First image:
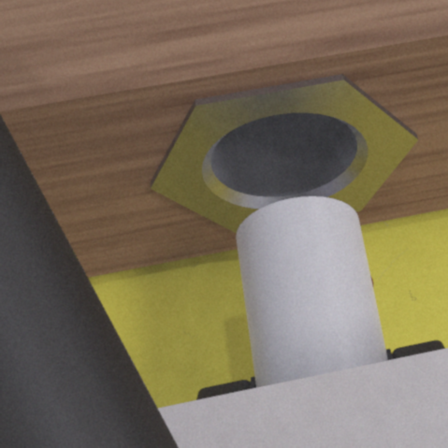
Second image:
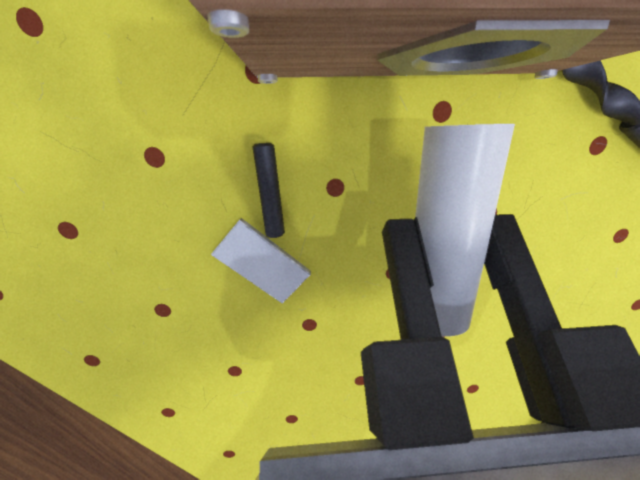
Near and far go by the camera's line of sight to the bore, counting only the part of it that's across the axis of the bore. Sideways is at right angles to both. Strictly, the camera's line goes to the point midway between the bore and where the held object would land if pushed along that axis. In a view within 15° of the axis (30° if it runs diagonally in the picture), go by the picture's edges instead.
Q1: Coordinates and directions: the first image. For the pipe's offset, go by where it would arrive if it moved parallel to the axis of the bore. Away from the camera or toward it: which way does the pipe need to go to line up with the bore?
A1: away
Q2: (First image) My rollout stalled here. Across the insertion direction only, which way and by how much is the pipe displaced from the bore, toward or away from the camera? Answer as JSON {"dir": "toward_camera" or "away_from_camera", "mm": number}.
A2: {"dir": "toward_camera", "mm": 1.4}
